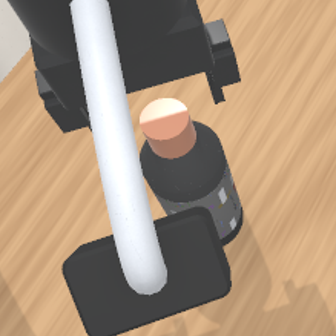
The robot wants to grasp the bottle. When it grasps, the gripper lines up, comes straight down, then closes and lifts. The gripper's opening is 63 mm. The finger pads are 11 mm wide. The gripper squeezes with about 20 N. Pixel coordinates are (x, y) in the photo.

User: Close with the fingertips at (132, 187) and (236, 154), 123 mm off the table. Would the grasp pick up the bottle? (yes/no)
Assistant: no
